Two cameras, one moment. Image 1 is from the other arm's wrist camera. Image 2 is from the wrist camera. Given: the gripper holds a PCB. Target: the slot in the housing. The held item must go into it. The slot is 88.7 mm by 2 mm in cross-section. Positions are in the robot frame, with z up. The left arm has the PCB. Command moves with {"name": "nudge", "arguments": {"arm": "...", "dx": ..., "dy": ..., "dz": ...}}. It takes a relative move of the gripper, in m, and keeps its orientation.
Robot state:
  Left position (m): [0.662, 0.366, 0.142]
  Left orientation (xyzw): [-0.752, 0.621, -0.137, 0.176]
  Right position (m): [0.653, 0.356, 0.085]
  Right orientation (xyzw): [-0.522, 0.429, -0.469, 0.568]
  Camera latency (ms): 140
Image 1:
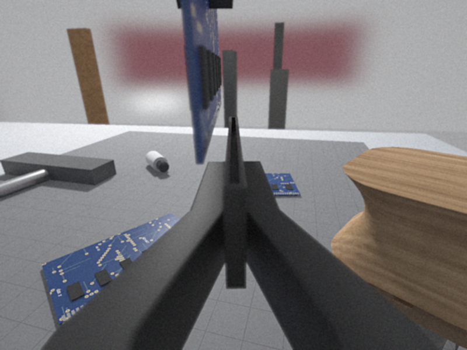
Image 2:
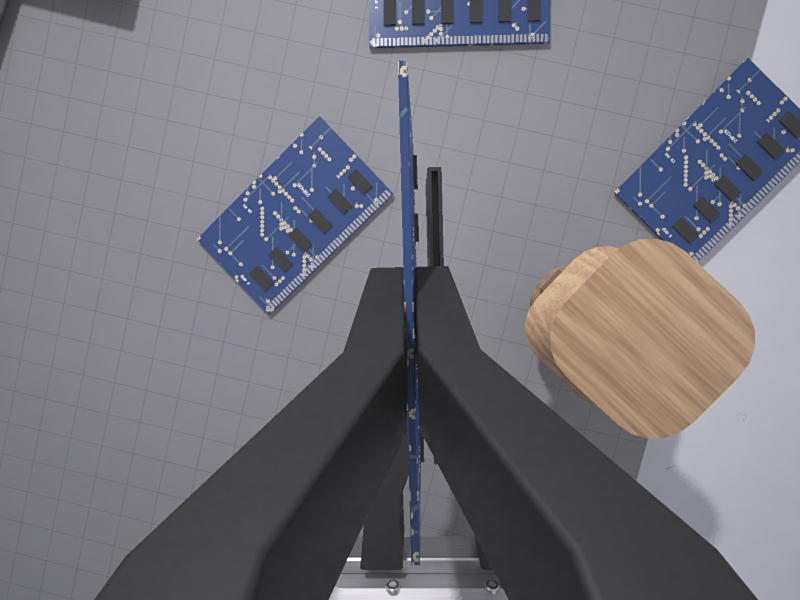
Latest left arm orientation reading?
[-0.752, 0.621, -0.137, 0.176]
